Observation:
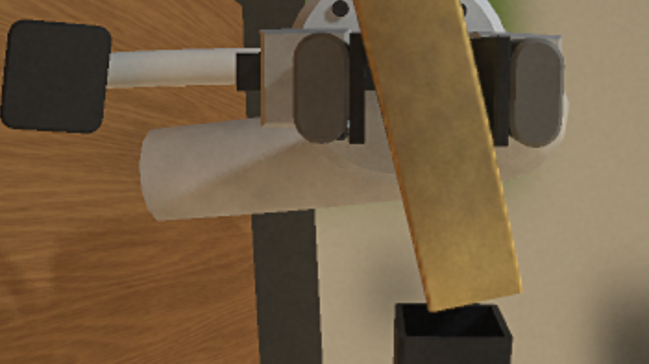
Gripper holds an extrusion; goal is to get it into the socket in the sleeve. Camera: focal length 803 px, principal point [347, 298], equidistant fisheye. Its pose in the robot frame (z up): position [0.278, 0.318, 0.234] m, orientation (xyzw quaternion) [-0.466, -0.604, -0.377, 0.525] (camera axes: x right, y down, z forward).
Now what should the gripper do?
Tilt the extrusion's tail end 14 degrees to the right, pivoting on its tip. Roll it 4 degrees anticlockwise, as seen from its tail end. Shift the extrusion 3.4 mm to the left. Then push it straight in.
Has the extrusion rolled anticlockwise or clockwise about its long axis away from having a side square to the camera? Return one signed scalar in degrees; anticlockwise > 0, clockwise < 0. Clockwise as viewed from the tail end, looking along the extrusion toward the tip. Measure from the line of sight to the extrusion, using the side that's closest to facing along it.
0
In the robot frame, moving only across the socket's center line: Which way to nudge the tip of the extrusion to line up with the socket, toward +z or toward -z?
-z
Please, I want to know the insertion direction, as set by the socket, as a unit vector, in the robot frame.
[0.83, 0.56, -0.08]
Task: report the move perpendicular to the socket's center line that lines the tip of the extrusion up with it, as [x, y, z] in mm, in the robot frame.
[-0.1, -0.3, -3.3]
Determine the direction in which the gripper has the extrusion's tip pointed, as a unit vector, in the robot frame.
[0.80, 0.57, 0.16]
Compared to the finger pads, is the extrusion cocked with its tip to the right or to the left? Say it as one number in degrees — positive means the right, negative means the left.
14
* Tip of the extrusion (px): [473, 287]
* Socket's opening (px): [451, 320]
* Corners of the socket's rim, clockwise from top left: [401, 304], [490, 305], [505, 337], [405, 336]
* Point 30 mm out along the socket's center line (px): [457, 135]
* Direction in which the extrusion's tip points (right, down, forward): [0.24, 0.93, 0.29]
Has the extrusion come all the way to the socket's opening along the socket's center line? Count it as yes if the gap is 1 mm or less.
No
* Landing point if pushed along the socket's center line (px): [471, 320]
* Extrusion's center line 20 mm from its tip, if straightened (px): [478, 164]
